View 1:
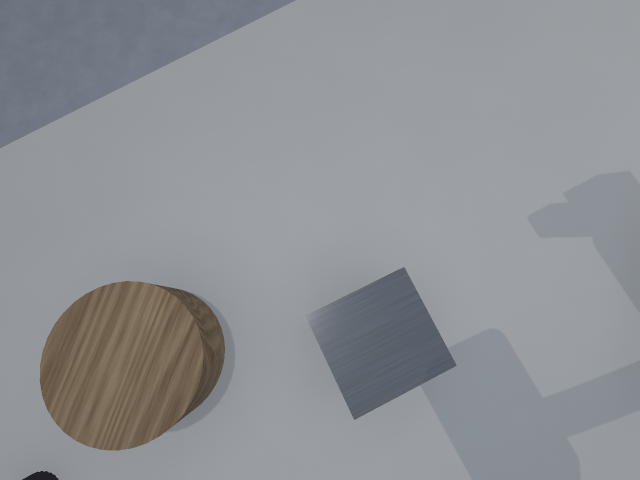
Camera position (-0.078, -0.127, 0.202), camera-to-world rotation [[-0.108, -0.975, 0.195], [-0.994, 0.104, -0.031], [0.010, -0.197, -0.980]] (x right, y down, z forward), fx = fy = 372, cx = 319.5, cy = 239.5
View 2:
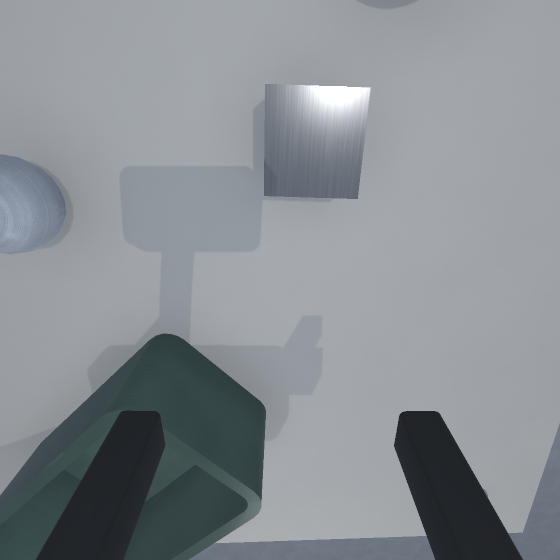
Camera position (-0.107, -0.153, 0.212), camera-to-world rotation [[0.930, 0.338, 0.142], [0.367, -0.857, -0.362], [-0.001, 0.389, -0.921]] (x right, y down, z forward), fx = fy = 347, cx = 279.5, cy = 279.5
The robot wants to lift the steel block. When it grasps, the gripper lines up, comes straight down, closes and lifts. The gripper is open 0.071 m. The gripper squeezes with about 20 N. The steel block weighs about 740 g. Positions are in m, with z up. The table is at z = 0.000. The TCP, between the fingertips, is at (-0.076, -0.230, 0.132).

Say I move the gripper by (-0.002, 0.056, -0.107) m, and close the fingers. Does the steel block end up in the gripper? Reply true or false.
true

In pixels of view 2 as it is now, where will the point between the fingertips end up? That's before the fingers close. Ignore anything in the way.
(314, 195)

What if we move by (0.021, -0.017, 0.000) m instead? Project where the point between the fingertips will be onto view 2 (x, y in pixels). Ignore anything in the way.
(319, 482)

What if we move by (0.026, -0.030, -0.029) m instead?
(310, 442)

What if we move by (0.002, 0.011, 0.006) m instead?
(300, 419)

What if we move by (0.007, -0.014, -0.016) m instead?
(282, 426)
